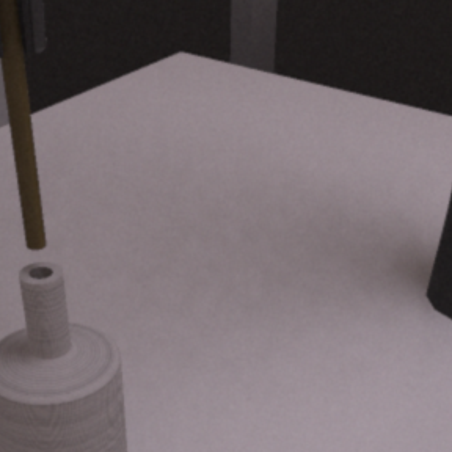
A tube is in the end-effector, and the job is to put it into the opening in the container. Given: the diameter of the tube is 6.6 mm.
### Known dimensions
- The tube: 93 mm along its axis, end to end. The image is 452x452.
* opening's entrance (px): (40, 272)
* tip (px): (36, 245)
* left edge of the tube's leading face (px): (26, 246)
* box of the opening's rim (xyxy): [28, 266, 52, 279]
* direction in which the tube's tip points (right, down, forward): [-0.04, 0.81, 0.59]
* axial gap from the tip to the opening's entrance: 9.6 mm
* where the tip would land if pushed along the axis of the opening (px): (39, 270)
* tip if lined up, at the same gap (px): (37, 247)

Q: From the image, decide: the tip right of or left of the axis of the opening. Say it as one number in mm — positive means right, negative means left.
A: -0.3

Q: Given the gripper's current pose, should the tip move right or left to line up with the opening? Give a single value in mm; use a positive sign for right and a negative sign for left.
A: 0.3

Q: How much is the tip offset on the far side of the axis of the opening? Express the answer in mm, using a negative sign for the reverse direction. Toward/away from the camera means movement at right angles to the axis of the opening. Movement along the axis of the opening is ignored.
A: 1.8

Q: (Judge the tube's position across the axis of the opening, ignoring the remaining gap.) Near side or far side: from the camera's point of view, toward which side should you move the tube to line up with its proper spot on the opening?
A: Near side

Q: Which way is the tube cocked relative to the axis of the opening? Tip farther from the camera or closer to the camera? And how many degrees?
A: 0°
